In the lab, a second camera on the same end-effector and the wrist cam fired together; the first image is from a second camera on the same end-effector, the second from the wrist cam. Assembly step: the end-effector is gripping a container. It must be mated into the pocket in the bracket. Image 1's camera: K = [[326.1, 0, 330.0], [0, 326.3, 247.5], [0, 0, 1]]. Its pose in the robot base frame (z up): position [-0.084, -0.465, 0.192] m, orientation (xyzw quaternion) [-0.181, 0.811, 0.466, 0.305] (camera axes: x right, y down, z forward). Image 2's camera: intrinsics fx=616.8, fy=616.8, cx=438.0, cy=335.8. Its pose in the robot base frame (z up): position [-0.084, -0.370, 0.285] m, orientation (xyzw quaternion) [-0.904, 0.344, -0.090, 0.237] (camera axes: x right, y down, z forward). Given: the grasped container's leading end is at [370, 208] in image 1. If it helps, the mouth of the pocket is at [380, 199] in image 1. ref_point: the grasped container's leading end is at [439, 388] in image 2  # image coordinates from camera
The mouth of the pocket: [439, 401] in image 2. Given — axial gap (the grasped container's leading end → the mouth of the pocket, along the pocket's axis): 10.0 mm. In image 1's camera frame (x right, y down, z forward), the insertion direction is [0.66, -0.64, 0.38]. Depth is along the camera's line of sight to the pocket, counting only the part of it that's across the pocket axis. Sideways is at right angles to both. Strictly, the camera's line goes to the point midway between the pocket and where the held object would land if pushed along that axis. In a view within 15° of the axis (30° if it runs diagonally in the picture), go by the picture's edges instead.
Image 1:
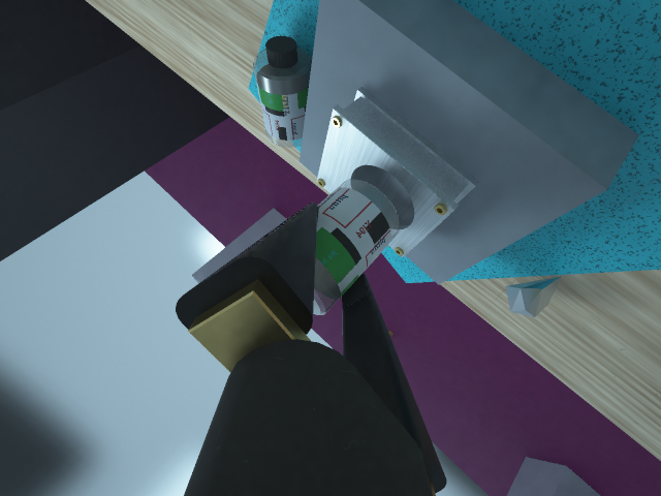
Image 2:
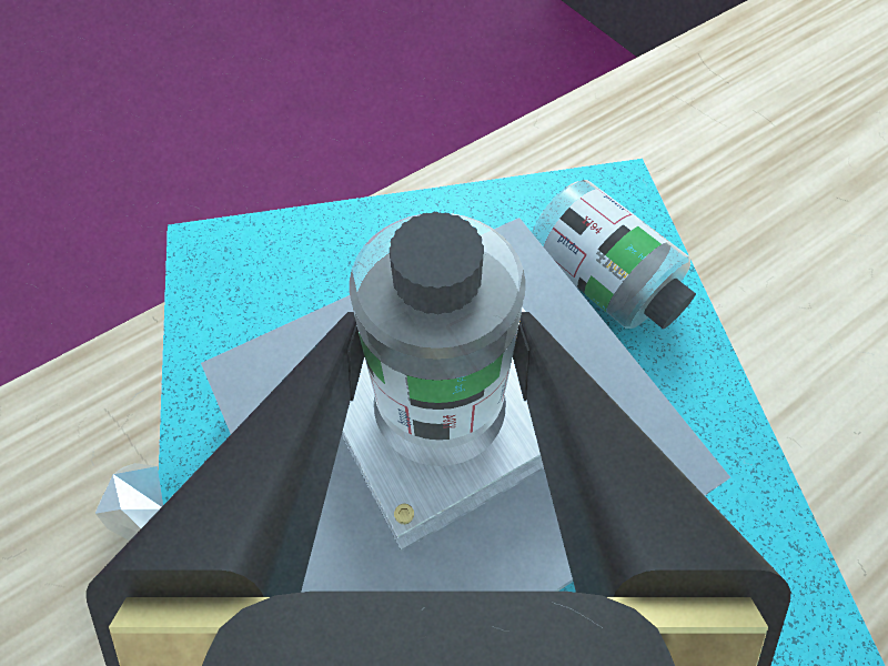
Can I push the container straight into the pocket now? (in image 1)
Yes. It's lined up and straight, so slide it straight in.
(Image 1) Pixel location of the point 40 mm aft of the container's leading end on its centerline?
[328, 250]
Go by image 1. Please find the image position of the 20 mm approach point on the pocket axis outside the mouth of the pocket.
[361, 218]
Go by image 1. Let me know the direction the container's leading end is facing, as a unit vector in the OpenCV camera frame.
[0.66, -0.65, 0.38]
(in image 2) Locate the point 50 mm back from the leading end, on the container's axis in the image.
[438, 316]
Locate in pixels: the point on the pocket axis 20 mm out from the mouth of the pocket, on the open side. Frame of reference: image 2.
[439, 378]
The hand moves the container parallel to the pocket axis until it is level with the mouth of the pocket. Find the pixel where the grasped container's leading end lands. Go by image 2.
[439, 399]
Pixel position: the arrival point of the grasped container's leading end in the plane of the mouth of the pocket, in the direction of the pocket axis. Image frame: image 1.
[379, 199]
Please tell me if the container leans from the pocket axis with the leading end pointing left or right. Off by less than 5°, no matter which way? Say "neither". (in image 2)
neither
